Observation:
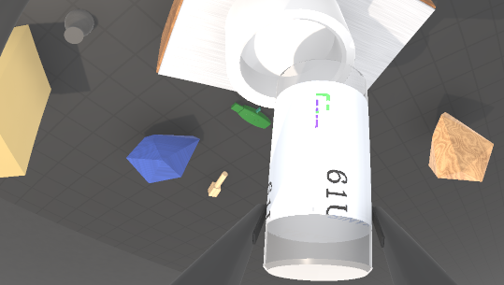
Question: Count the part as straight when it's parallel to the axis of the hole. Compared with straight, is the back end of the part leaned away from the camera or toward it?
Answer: Away from the camera

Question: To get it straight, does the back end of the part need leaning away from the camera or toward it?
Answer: Toward the camera

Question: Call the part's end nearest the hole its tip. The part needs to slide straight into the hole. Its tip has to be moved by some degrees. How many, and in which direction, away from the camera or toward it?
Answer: 9 degrees, away from the camera.

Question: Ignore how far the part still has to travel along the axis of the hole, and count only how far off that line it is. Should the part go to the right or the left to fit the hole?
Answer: It should go to the left.

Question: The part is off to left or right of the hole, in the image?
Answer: Right

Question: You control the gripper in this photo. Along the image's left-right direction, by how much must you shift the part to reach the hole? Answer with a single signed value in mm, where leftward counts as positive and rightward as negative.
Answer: +12.9 mm

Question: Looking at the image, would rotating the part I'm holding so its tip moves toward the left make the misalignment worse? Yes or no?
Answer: No

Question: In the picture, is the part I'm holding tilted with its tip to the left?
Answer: No

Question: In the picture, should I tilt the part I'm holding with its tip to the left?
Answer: Yes

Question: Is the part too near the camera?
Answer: No

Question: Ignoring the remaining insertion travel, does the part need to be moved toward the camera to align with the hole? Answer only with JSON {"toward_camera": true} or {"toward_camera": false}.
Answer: {"toward_camera": true}
